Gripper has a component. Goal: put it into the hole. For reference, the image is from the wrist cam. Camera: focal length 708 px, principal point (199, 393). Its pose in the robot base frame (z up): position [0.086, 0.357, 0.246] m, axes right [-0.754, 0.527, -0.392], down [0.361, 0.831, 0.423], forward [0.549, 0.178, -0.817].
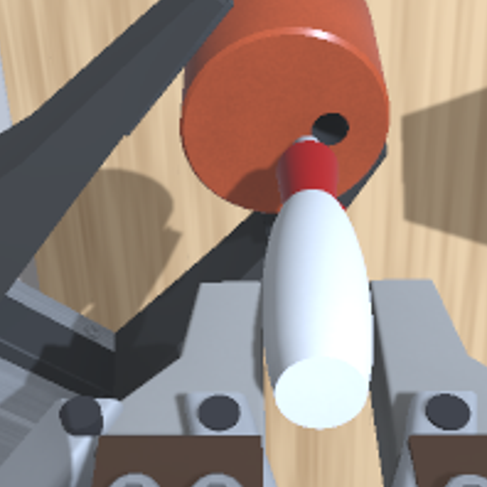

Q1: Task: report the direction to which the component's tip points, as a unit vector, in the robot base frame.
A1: [0.13, -0.32, -0.94]
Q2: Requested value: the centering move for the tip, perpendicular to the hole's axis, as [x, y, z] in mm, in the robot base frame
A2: [-5.8, -0.5, 0.3]
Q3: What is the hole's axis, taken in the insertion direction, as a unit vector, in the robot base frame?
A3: [0.00, -0.56, -0.83]
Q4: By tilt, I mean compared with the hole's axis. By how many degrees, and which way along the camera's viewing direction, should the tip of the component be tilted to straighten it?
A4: 16° toward the camera
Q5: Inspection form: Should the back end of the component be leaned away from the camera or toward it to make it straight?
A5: The back end should be leaned 16° away from the camera.
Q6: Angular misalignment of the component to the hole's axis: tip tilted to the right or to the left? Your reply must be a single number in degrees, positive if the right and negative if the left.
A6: 0
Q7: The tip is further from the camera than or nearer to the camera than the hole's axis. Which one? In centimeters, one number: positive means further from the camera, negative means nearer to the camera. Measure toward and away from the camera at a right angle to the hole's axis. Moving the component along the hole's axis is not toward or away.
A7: 0.33
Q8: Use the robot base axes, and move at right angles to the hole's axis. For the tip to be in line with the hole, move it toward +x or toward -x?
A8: -x
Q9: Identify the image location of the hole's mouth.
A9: (330, 129)
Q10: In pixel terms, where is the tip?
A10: (306, 151)
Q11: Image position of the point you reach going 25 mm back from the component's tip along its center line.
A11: (309, 204)
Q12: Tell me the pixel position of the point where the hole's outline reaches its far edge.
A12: (331, 145)
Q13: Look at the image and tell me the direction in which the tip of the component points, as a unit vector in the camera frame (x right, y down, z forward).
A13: [0.10, -0.62, 0.78]
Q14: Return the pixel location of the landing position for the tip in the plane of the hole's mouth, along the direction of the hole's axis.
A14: (305, 148)
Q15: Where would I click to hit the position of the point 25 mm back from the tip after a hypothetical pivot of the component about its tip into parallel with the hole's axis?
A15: (314, 240)
